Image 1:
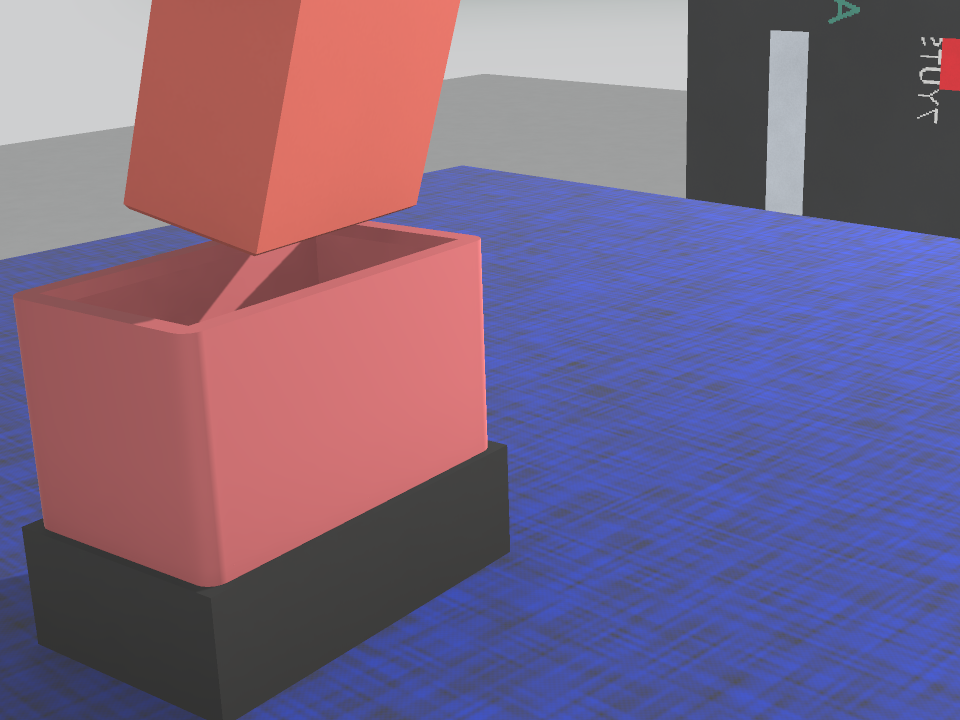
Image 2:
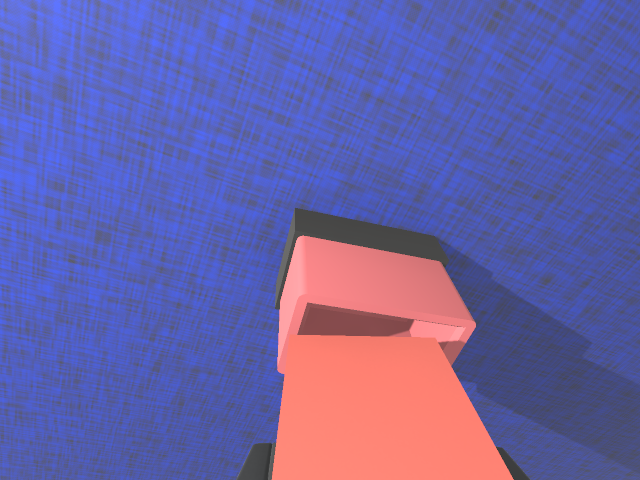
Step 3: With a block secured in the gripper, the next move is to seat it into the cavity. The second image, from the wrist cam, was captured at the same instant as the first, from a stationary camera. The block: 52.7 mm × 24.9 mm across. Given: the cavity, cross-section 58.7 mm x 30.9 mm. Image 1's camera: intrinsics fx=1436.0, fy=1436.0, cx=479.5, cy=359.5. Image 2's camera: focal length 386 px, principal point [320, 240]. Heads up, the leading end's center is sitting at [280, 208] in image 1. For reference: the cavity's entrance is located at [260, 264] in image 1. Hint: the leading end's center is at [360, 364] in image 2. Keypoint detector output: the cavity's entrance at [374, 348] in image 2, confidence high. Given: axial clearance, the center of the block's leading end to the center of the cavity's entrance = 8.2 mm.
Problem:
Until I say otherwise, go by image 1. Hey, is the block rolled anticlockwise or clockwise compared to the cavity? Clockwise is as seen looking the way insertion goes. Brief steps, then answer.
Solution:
Across its leading end, its midline runs from [223, 187] to [339, 229]
Matched to the cavity, that would run from [233, 185] to [330, 231]
So it's rolled about 12° anticlockwise
=> Anticlockwise

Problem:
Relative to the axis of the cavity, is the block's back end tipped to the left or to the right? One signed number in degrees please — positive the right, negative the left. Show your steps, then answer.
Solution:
Leading end at [280, 208]
30 mm back along its center line: [312, 32]
If it were straight, that would be at [266, 26]
The difference has a component of 44.6 px to the right
At about 6.2 px/mm, that's 44.6 / 6.2 = 7.2 mm
Its back end leans asin(7.2 / 30) = 14° that way, so its leading end points to the left
=> 14

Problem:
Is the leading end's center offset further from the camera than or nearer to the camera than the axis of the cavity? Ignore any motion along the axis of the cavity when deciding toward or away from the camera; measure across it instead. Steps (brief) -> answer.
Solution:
Image 1: leading end at [280, 208], cavity at [260, 264]
Image 2: leading end at [360, 364], cavity at [374, 348]
Let g be the gap along the axis, d the offset away from image 1's camera, and s the offset to the right in image 1
s ≈ 4.1 mm
In image 1 it looks 9.3 mm out along the axis: 0.97 g + 0.23 d = 9.3
In image 2 it looks -6.5 mm across the axis (right is positive): -0.95 d - 0.31 s = -6.5
Solving: g = 8.3 mm, d = 5.5 mm
=> Further

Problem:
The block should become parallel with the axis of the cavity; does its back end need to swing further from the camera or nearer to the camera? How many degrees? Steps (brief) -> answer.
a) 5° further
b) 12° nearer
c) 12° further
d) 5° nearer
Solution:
If it were straight, the block would be seen about 79° from end-on
It's seen about 74° from end-on
Its back end leans 79 - 74 = 5° nearer to the camera, so its leading end points further from the camera
=> a
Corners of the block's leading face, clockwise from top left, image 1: [129, 208], [301, 169], [410, 207], [254, 256]
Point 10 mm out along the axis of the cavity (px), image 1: [255, 205]
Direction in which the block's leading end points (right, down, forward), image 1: [-0.22, 0.91, 0.35]
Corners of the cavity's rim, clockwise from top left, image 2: [311, 307], [459, 330], [427, 382], [292, 365]
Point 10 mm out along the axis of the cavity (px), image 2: [379, 368]
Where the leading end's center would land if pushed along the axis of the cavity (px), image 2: [357, 347]
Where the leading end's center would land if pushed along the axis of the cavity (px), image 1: [284, 255]

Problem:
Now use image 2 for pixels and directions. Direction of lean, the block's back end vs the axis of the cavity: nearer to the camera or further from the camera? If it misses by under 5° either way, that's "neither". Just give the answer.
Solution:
Nearer

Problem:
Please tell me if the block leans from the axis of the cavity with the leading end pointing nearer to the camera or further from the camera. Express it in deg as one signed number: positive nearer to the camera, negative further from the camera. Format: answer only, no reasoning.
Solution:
-15
